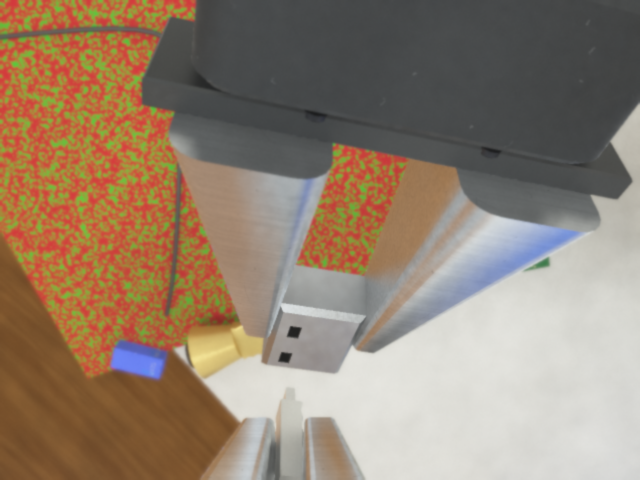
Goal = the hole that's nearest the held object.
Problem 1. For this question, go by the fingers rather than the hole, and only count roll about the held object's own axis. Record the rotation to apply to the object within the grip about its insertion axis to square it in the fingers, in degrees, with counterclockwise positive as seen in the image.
+14°

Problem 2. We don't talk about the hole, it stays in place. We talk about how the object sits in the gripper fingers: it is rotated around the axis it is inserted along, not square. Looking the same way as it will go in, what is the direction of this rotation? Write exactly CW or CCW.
CW

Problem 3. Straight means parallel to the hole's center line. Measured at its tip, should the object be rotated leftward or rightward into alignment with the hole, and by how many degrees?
Rightward, 2°

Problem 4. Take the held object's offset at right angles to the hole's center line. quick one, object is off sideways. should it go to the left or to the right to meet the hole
to the right

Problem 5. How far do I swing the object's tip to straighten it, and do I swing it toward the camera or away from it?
20°, toward the camera

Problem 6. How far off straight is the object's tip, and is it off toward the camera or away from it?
20°, away from the camera

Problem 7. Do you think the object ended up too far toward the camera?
No
